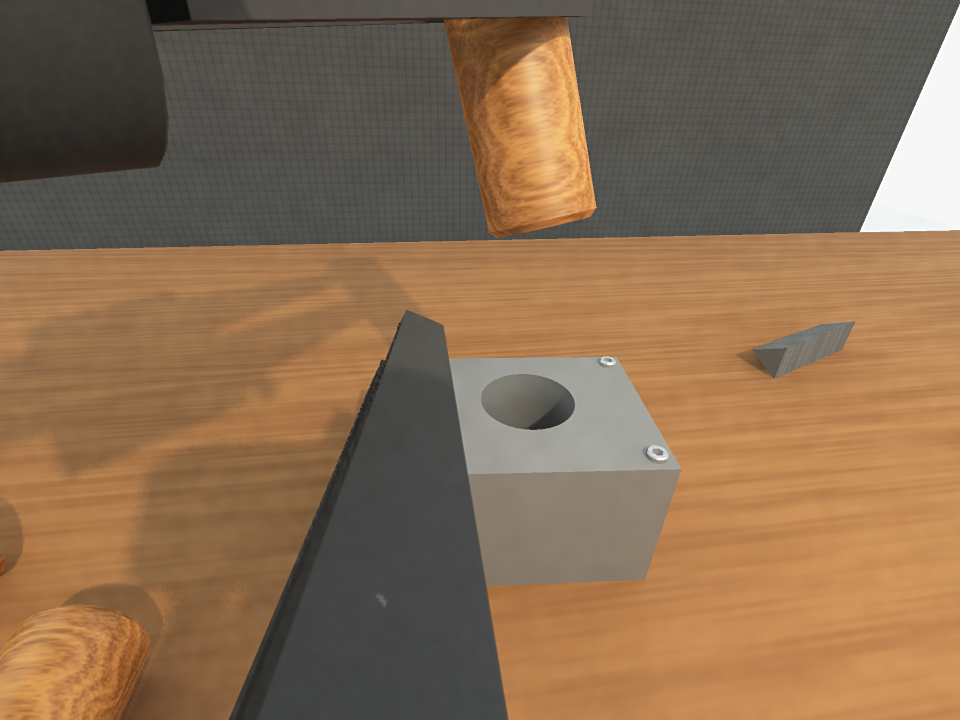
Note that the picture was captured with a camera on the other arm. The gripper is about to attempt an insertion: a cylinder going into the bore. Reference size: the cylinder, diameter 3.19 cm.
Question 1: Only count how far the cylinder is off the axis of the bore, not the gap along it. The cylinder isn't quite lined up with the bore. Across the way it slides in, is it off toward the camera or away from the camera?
away
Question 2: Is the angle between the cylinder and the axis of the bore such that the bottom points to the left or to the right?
Right
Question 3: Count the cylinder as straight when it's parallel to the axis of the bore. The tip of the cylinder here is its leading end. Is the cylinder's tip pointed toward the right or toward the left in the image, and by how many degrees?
Toward the right, 16°
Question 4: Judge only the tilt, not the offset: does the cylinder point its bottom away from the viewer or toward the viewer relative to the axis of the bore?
Toward
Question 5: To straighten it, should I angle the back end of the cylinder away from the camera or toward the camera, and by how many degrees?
Toward the camera, 14 degrees
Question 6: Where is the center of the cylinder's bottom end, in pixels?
[542, 227]
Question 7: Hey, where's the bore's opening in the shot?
[527, 399]
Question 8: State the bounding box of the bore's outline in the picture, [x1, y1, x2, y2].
[480, 374, 574, 429]
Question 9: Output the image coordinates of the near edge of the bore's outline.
[524, 429]
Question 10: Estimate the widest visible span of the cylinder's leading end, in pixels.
95 px
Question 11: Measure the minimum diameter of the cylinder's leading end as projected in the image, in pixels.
2 px
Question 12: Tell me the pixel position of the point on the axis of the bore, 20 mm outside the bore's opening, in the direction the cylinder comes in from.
[532, 350]
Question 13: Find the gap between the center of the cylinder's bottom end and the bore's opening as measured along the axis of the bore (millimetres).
59.5 mm
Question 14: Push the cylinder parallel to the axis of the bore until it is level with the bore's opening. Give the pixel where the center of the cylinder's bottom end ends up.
[527, 391]
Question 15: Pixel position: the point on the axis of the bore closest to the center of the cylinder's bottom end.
[543, 232]
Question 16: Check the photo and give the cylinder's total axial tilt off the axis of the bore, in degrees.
21°
